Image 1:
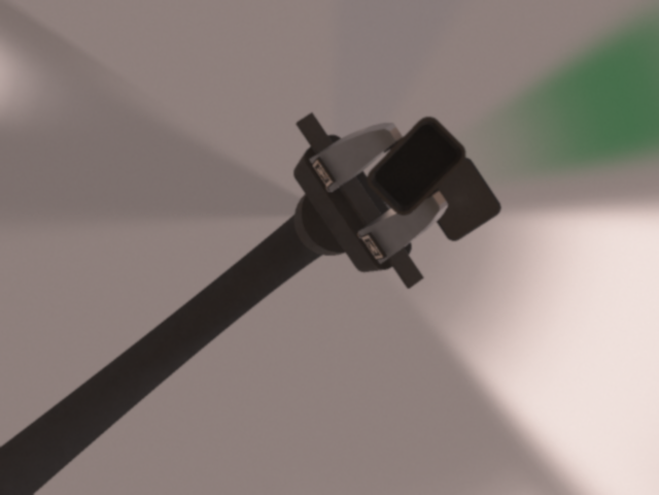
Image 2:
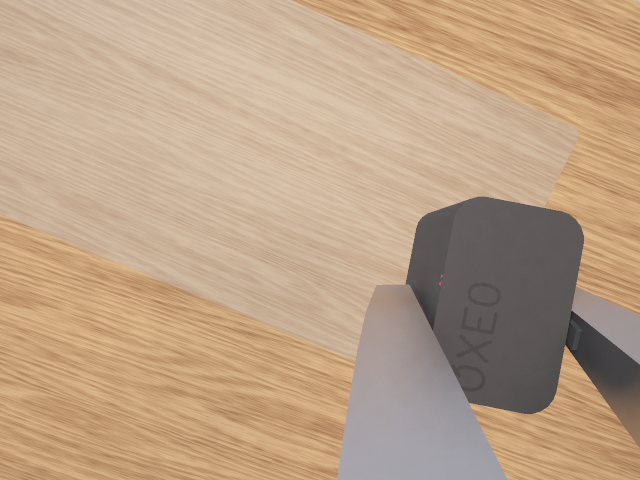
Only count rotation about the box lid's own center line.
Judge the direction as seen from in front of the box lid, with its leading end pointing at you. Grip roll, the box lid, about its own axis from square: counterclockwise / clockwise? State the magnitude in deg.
counterclockwise, 11°
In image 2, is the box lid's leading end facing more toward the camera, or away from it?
away
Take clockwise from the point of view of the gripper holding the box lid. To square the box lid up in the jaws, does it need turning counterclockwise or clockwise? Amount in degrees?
counterclockwise, 11°
